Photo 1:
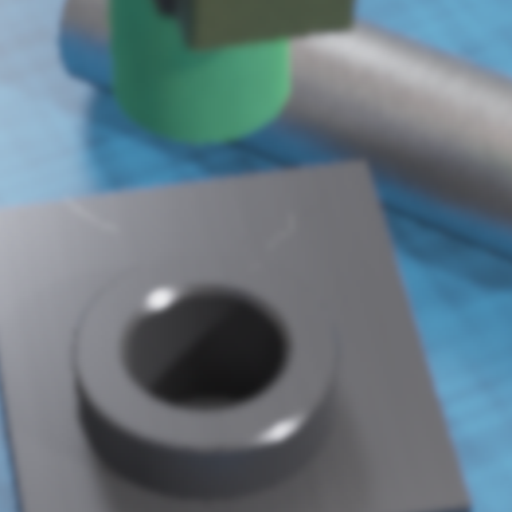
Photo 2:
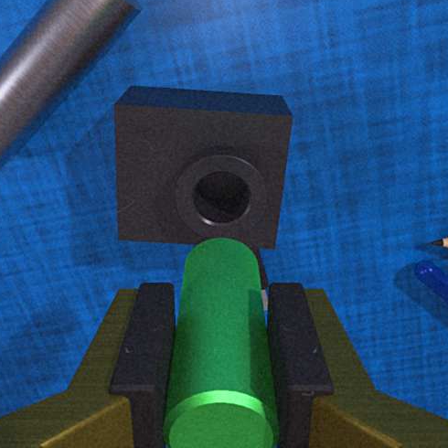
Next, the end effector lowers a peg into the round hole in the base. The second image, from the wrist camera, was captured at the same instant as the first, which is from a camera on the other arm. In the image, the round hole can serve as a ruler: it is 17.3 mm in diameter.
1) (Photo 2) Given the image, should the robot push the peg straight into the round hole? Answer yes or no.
Yes. It's lined up and straight, so push it straight in.
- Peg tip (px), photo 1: (200, 89)
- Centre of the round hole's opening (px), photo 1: (205, 346)
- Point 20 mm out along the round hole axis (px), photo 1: (202, 212)
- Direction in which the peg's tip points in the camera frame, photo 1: [-0.01, 0.65, 0.76]
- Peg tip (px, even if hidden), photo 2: (221, 267)
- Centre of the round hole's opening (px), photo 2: (221, 199)
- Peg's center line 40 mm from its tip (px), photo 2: (221, 419)
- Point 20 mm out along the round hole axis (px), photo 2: (221, 232)
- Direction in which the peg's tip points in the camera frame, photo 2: [0.00, -0.41, 0.91]
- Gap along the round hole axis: 36 mm
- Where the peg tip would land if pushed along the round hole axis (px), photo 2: (221, 199)
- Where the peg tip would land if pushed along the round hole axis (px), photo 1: (206, 346)
